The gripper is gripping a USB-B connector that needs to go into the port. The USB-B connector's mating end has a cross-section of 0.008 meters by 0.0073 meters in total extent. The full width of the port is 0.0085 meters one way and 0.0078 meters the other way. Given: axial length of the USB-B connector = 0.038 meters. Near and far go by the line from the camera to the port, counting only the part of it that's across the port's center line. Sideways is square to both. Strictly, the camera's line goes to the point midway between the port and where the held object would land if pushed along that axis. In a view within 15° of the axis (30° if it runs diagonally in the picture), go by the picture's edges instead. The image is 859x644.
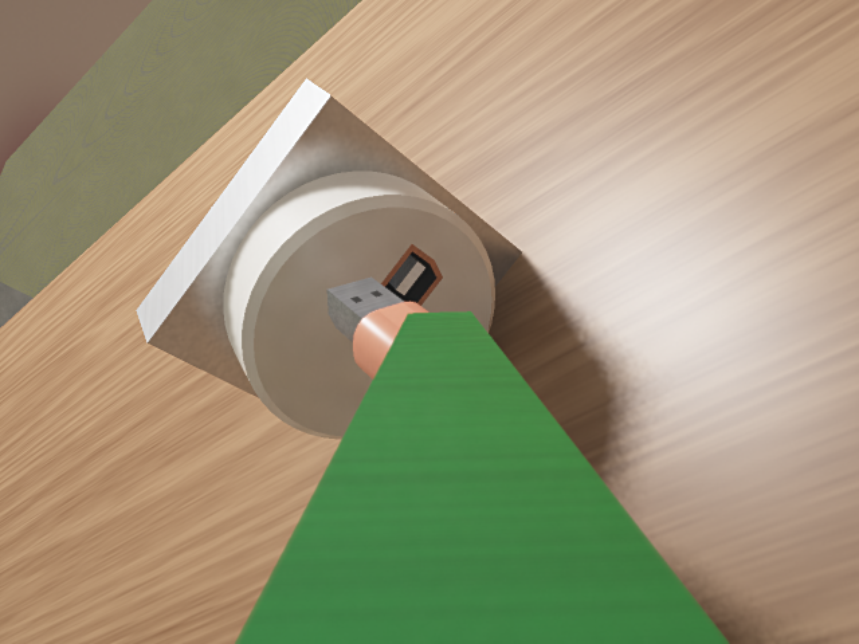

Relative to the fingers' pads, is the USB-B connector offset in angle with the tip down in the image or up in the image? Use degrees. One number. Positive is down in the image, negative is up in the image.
-2.9

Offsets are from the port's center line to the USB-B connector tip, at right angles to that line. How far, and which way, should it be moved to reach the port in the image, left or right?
10.5 mm right

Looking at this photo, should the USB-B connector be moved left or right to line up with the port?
It should be moved right.

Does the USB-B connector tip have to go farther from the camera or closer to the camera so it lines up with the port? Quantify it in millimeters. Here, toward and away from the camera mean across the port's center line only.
Farther, 12.7 mm

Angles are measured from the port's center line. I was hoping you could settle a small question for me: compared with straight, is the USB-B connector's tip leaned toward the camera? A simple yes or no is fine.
Yes

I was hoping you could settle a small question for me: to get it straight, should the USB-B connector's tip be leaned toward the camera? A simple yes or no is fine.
No

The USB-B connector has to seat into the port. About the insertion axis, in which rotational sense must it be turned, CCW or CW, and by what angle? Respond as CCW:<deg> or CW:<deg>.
CCW:47.6

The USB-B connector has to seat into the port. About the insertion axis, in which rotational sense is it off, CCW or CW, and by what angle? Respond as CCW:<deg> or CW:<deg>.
CW:47.6

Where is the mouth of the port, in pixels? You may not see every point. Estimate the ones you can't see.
(412, 280)

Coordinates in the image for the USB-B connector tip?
(349, 302)

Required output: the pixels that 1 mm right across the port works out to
5.5

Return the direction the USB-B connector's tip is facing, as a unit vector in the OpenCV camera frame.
[-0.56, -0.42, 0.72]

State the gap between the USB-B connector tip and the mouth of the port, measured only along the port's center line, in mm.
11.1 mm

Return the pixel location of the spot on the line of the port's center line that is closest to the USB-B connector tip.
(438, 306)

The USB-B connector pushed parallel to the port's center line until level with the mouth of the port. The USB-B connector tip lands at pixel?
(327, 275)

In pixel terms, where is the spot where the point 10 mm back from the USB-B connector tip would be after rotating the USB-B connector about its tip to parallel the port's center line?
(372, 330)
